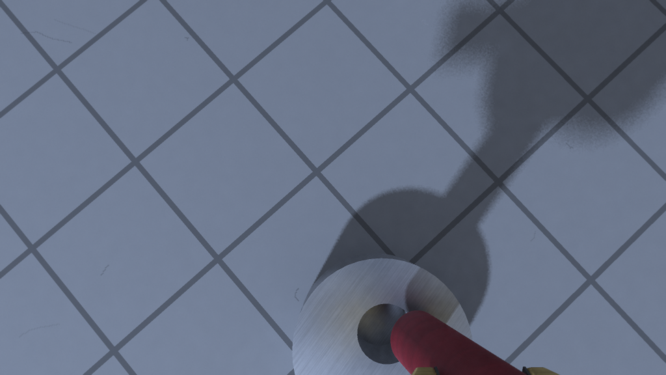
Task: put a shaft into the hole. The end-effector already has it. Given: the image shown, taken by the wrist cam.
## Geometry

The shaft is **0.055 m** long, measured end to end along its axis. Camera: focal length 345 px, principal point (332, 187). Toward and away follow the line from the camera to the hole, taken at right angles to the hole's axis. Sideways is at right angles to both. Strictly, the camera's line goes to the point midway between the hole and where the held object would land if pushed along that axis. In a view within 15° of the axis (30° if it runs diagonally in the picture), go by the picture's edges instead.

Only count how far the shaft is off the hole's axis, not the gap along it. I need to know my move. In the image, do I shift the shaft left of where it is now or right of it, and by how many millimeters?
Left of it, 8.6 mm
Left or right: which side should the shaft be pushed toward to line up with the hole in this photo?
left
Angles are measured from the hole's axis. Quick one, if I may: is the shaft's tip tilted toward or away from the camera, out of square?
Toward
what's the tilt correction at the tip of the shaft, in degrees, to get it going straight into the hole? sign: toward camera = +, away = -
-6°
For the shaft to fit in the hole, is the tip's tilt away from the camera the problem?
No
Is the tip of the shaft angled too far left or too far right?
Too far left
